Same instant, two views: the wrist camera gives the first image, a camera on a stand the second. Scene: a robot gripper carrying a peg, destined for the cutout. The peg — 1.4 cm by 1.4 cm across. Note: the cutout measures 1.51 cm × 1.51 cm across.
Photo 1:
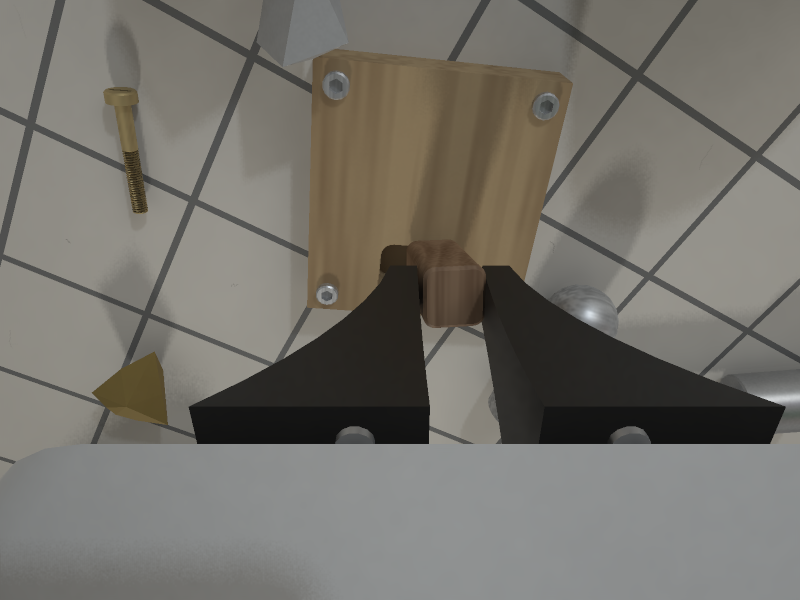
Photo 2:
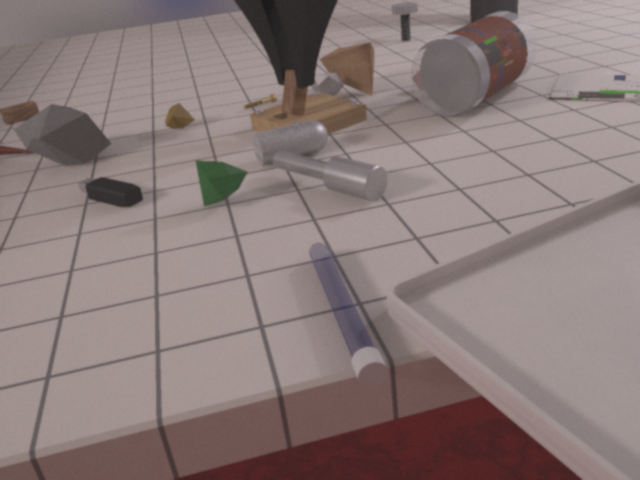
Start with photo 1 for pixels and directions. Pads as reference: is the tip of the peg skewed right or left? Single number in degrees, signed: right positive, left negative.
-7

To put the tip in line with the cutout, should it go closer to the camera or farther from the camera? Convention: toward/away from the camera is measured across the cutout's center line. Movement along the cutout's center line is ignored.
farther

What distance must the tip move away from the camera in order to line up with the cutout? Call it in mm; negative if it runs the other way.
2.1

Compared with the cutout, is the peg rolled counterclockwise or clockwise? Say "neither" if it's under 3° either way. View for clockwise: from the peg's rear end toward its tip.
counterclockwise

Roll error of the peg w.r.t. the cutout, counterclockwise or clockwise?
counterclockwise

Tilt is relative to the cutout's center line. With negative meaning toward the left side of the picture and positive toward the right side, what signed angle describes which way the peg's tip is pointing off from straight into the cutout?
-7°

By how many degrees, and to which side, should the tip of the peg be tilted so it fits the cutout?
7° to the right

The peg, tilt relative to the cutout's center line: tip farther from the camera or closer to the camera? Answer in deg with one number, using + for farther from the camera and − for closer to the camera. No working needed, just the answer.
14
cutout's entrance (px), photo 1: (407, 271)
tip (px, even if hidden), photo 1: (432, 265)
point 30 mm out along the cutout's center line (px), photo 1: (412, 335)
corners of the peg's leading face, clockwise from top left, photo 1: (408, 243), (455, 241), (454, 286), (409, 288)
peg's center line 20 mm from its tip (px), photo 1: (446, 285)
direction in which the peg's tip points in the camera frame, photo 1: [-0.11, -0.29, 0.95]
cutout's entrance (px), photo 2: (284, 115)
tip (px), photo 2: (292, 112)
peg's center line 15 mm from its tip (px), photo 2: (295, 92)
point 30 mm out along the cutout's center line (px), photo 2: (278, 75)
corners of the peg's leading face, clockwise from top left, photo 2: (280, 110), (293, 110), (304, 114), (291, 114)
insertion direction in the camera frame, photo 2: [0.11, 0.88, 0.47]
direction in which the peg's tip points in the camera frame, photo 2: [-0.14, 0.92, 0.36]
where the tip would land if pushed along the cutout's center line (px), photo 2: (293, 115)
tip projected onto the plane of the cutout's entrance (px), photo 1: (431, 261)

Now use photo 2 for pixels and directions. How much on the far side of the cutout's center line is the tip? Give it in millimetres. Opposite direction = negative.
-3.4
